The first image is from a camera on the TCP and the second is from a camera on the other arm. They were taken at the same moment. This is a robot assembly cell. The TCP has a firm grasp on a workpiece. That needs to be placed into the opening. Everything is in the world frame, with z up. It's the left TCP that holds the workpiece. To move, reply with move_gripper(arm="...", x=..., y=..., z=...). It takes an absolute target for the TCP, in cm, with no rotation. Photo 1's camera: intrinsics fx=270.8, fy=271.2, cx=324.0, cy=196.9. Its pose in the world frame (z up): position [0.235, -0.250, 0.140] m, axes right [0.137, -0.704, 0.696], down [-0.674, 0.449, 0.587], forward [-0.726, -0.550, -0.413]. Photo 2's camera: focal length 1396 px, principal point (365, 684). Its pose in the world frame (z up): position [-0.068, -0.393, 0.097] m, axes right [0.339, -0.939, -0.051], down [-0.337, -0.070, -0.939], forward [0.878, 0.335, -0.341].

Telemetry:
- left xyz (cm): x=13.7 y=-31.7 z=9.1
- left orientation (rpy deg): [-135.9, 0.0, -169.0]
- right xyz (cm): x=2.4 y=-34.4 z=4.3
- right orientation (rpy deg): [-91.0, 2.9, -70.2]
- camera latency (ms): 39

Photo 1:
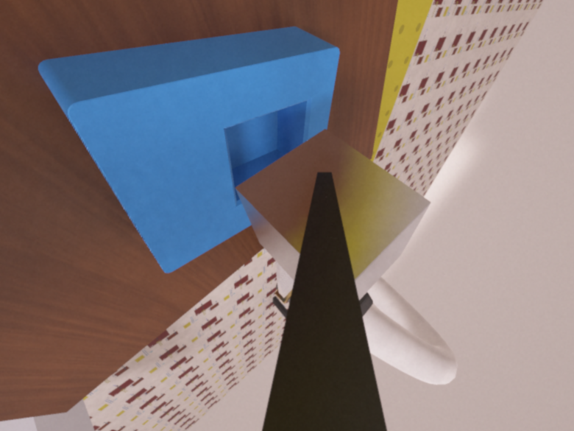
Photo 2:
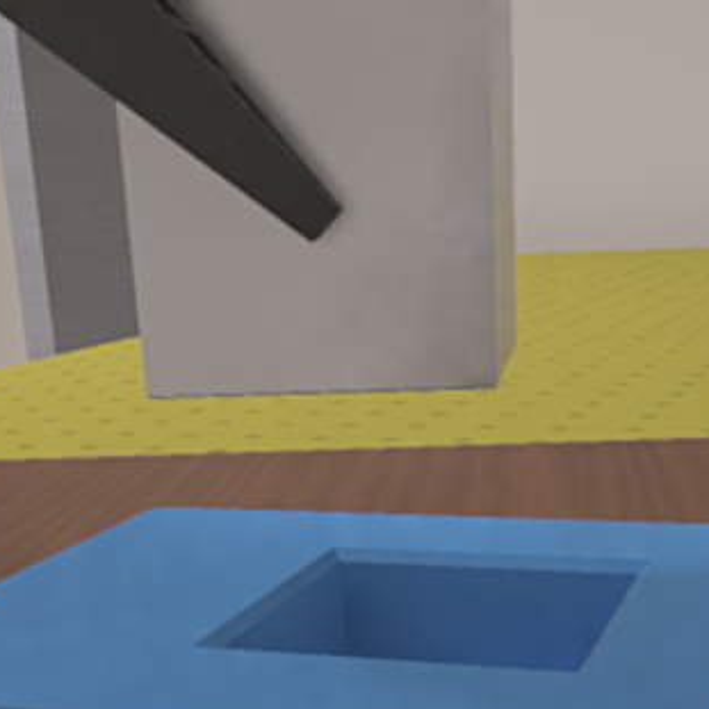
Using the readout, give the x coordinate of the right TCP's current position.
2.4 cm
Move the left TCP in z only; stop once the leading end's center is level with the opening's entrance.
move_gripper(arm="left", x=13.7, y=-31.7, z=5.7)
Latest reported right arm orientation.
[-91.0, 2.9, -70.2]
